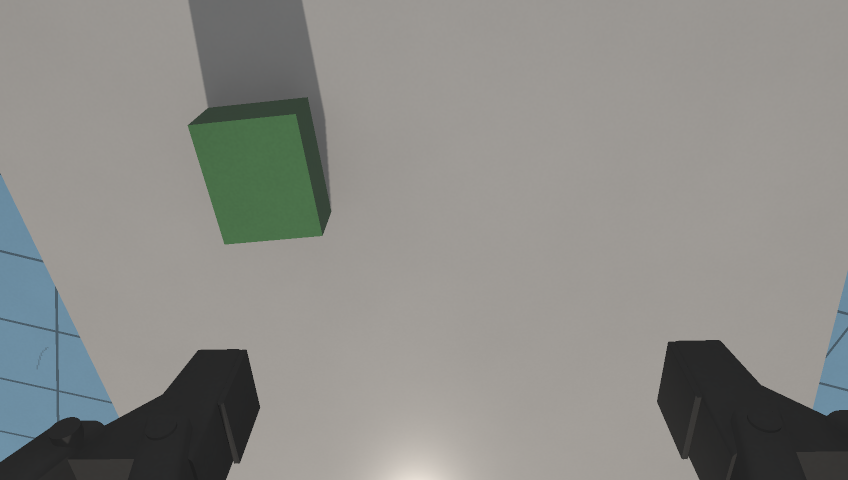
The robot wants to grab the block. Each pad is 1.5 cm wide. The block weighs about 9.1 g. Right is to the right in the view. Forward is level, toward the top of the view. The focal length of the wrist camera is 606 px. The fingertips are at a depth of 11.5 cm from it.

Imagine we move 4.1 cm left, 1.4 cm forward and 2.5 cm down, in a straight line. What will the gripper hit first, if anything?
Nothing
